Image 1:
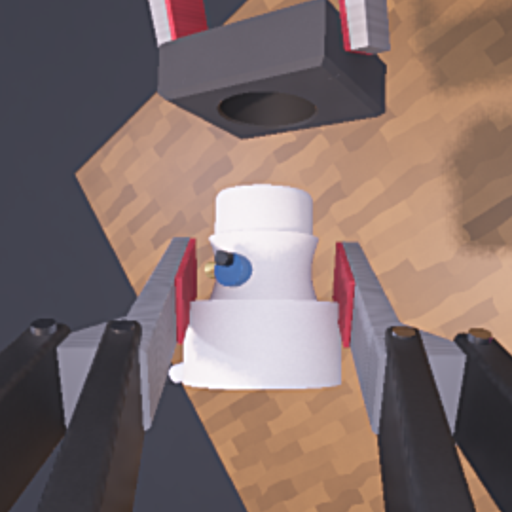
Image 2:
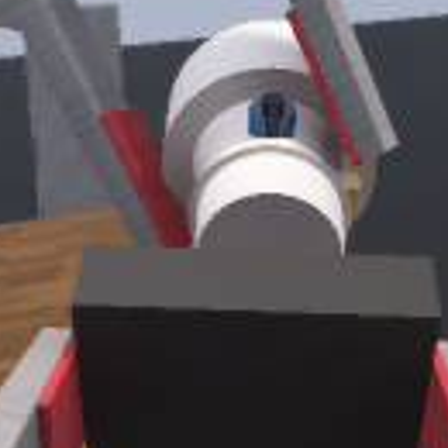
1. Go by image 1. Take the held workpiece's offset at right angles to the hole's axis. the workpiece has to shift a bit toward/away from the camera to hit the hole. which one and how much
away, 2 mm

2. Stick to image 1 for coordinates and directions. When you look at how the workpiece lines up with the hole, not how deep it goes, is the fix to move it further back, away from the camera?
Yes
